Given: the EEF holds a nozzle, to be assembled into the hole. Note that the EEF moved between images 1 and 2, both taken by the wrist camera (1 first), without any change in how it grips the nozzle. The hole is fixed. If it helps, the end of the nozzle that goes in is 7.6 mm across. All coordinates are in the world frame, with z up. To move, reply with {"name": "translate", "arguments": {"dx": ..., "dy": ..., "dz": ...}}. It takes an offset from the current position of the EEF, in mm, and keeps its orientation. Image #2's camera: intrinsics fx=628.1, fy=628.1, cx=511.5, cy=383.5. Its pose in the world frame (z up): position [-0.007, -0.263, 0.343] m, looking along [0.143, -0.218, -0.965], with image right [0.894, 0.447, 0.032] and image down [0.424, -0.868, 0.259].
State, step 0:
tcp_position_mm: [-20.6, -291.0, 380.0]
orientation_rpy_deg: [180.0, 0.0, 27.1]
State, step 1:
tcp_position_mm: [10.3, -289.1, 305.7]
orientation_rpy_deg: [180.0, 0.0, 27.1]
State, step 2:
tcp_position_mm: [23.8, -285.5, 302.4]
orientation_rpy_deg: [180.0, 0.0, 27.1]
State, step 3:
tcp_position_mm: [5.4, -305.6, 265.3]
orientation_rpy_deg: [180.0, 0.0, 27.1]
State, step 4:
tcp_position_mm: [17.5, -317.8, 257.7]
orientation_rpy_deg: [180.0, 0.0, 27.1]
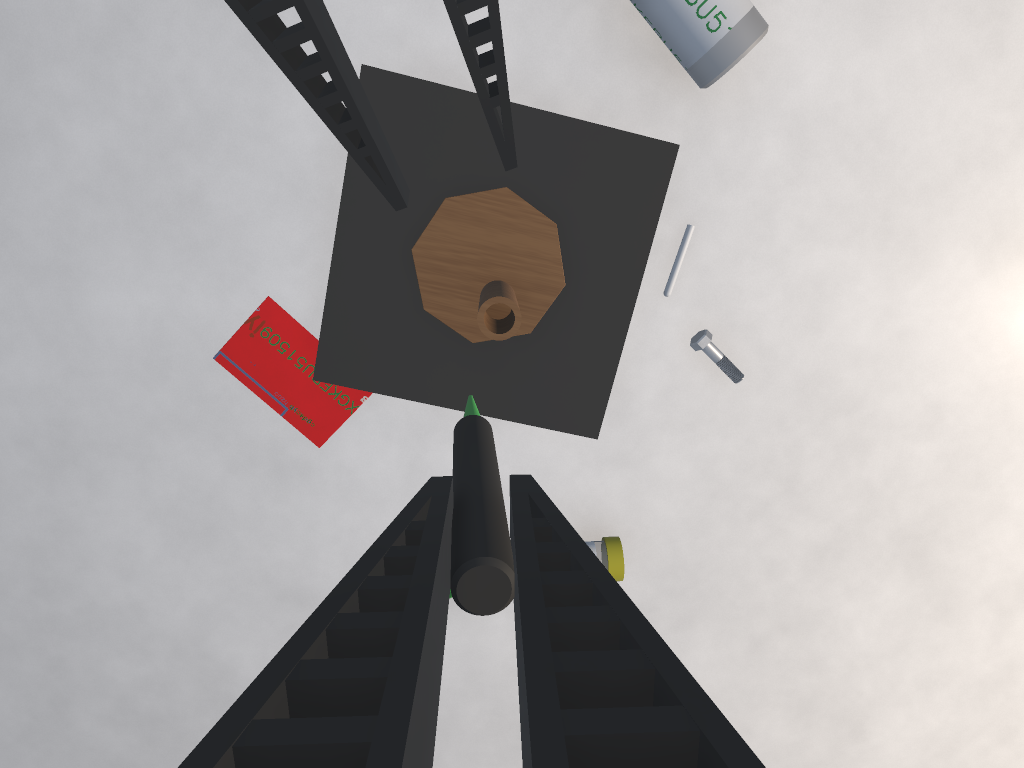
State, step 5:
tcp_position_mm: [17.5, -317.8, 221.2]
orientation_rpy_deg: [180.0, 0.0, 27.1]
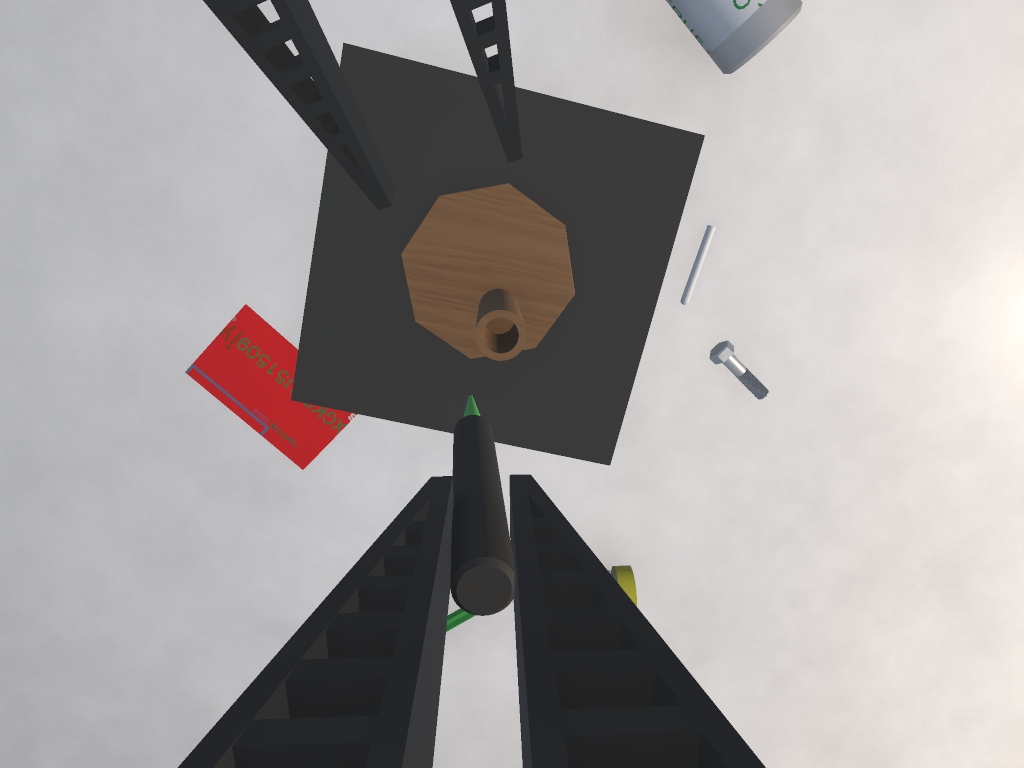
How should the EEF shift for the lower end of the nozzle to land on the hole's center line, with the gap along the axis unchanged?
{"name": "translate", "arguments": {"dx": 0.0, "dy": 23.6, "dz": 0.0}}
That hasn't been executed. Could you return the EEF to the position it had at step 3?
{"name": "translate", "arguments": {"dx": -12.1, "dy": 12.2, "dz": 44.1}}
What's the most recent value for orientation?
[180.0, 0.0, 27.1]
